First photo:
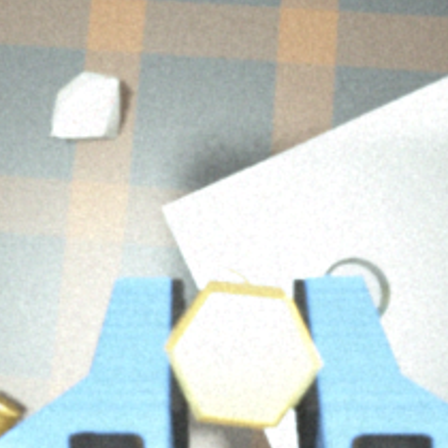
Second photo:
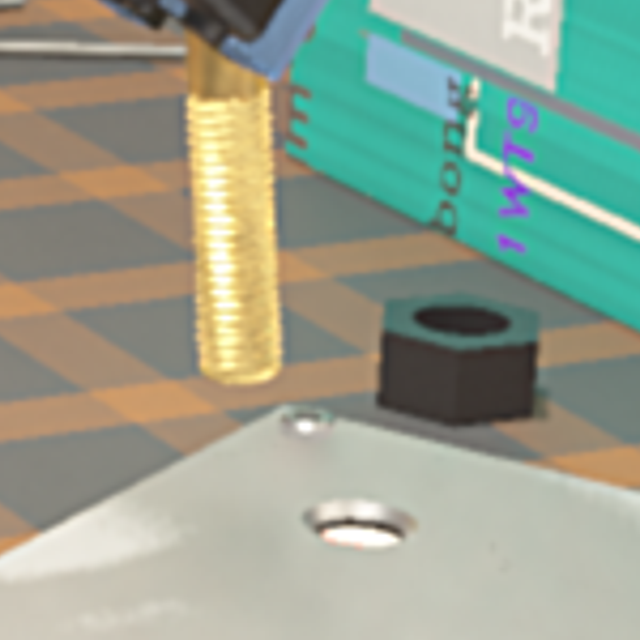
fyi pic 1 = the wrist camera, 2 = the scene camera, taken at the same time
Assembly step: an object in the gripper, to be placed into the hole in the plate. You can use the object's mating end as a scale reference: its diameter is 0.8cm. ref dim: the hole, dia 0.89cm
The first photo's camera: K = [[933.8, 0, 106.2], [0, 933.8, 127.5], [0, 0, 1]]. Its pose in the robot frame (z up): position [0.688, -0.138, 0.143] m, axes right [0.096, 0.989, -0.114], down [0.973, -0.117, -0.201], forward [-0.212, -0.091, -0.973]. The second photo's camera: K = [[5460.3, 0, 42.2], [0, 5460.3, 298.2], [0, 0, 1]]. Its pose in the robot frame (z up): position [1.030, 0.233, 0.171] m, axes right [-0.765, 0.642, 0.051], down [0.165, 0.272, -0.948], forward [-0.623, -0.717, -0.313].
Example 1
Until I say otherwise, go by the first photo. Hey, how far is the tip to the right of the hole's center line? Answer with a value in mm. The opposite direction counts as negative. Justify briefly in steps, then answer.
Tip at x=230, y=293, hole at x=354, y=291
Gap along the axis ≈ 9.4 mm
Pushed straight in, it lands at x=230, y=294
Its miss has a component of 124.8 px left
Scale that way ≈ 6.36 px/mm
Offset = 124.8 / 6.36 = 19.6 mm
Answer: -19.6

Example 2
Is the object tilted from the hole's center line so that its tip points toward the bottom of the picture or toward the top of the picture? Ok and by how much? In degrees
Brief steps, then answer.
Tip at x=230, y=293
50 mm back along its center line: x=240, y=345
If it were straight, that would be at x=238, y=278
The difference has a component of 67.1 px toward the bottom of the picture
At about 10.35 px/mm, that's 67.1 / 10.35 = 6.5 mm
Its back end leans asin(6.5 / 50) = 7° that way, so its tip points toward the top of the picture
Answer: up, 7°

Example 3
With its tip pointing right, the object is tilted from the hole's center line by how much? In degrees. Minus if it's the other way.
0
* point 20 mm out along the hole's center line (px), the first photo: x=375, y=287
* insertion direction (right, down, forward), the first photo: [0.11, 0.20, 0.97]
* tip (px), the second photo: x=240, y=369
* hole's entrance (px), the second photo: x=360, y=522
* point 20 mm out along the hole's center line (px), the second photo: x=374, y=323
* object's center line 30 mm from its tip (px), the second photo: x=227, y=81
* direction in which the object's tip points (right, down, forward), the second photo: [0.06, 0.92, 0.38]
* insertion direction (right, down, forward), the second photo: [-0.05, 0.95, 0.31]
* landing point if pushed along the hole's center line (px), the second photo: x=234, y=459
